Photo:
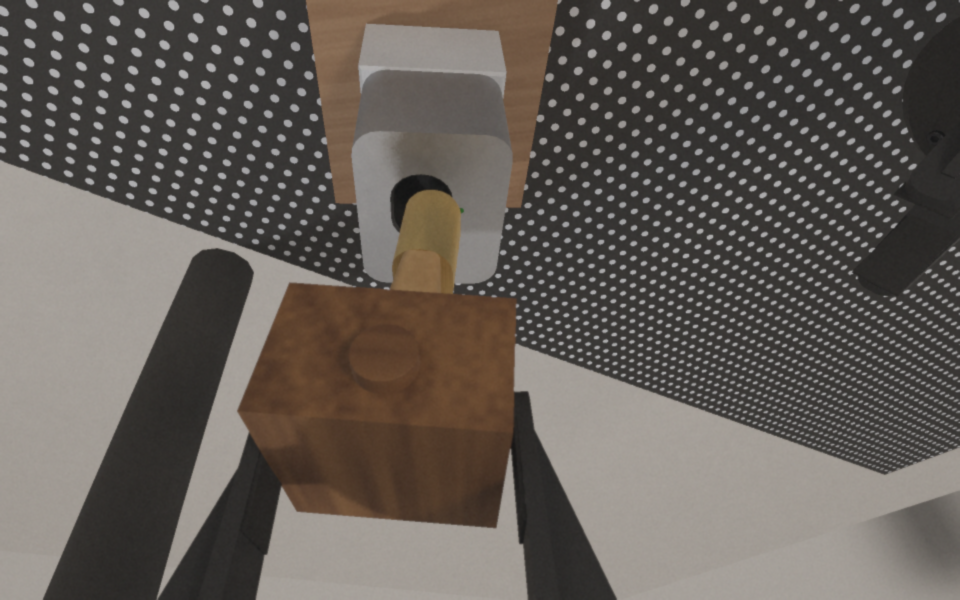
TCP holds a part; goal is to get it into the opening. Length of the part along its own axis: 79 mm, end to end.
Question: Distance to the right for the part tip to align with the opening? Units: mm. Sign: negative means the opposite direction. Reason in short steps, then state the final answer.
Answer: Tip at [434, 220], opening at [421, 209]
Gap along the axis ≈ 14.1 mm
Pushed straight in, it lands at [433, 190]
Its miss has a component of 12.2 px to the right
Scale that way ≈ 3.13 px/mm
Offset = 12.2 / 3.13 = 3.9 mm
Answer: -3.9
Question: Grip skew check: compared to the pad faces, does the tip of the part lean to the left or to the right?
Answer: Right
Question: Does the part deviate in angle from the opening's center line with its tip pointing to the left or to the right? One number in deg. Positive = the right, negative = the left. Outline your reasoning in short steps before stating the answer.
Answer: Tip at [434, 220]
50 mm back along its center line: [408, 358]
If it were straight, that would be at [435, 359]
The difference has a component of 26.3 px to the left
At about 4.24 px/mm, that's 26.3 / 4.24 = 6.2 mm
Its tail end leans asin(6.2 / 50) = 7° that way, so its tip points to the right
Answer: +7
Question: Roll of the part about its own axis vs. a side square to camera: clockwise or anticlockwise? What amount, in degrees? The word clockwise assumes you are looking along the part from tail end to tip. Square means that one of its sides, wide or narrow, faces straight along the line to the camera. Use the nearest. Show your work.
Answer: Across its tip, its midline runs from [408, 218] to [459, 222]
Square to the camera, that would run from [408, 215] to [459, 225]
So it's rolled about 9° anticlockwise
Answer: 9 deg anticlockwise
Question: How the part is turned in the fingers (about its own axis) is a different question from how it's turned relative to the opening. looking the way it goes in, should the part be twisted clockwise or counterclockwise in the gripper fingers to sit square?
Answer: counterclockwise
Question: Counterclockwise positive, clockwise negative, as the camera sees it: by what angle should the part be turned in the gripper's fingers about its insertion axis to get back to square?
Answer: 3°
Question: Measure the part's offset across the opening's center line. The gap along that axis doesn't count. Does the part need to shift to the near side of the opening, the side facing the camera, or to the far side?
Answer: far
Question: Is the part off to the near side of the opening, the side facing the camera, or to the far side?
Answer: near
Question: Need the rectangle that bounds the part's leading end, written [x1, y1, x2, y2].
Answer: [407, 190, 459, 247]
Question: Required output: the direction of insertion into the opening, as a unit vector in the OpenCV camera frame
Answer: [-0.05, -0.75, 0.66]
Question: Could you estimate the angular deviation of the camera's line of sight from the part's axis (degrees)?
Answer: 41
